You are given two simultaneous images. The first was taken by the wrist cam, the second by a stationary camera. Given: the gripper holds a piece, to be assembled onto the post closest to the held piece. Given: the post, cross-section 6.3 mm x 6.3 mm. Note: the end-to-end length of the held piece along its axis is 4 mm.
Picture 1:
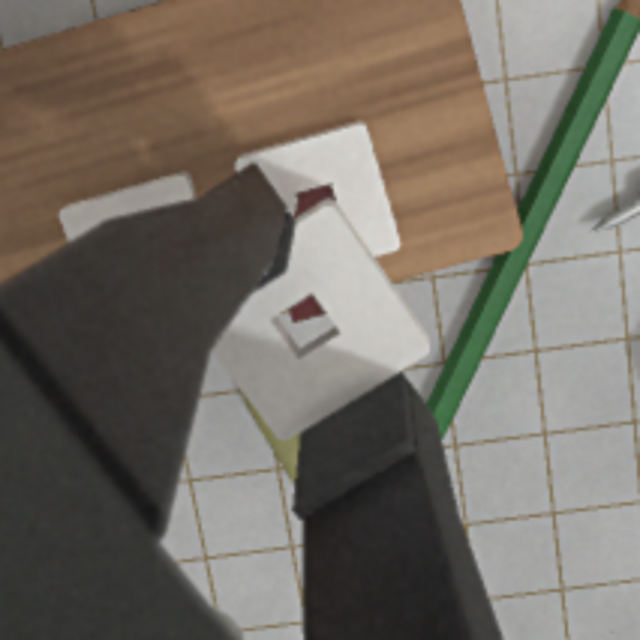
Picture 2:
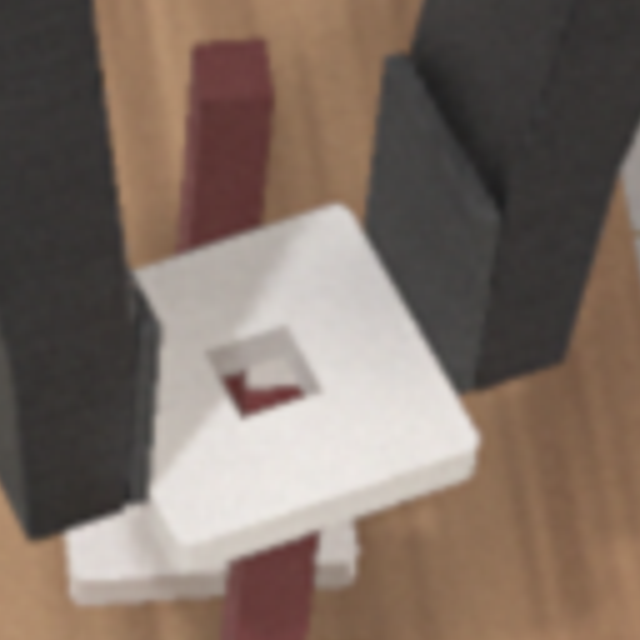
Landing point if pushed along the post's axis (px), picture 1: (307, 313)
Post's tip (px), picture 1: (306, 298)

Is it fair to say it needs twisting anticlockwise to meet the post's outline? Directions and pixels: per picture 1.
No

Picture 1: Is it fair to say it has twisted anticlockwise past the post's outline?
Yes
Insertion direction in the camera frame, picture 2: [-0.02, 0.47, 0.88]
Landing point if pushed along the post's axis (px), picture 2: (259, 412)
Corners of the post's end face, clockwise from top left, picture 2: (244, 388), (321, 382), (332, 445), (254, 451)
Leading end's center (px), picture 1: (306, 316)

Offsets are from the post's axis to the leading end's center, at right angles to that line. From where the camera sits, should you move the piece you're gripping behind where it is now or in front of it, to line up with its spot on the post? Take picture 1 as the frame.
In front

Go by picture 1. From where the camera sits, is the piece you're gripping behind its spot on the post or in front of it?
Behind
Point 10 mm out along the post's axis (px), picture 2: (296, 340)
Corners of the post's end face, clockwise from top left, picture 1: (279, 284), (321, 273), (333, 312), (292, 323)
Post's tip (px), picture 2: (288, 416)
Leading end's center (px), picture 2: (260, 403)
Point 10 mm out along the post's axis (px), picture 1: (303, 322)
